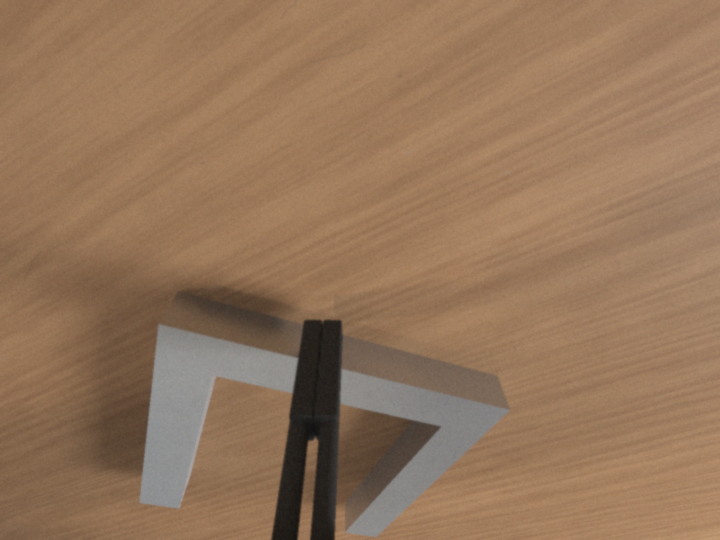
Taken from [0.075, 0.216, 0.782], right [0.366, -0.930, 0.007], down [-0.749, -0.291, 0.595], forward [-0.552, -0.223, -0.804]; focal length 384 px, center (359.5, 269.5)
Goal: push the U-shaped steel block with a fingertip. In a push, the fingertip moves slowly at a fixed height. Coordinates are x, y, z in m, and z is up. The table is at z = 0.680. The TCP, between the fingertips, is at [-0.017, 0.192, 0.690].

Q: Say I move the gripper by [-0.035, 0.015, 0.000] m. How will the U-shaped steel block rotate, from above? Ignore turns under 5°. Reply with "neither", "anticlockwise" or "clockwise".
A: anticlockwise
